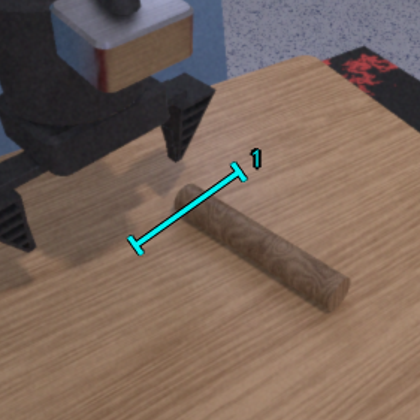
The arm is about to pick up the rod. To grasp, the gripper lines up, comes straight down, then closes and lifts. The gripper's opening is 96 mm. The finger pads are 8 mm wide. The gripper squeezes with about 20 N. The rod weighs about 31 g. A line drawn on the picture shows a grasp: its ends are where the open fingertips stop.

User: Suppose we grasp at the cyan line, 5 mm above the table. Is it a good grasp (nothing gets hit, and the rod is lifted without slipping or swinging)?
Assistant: Yes.
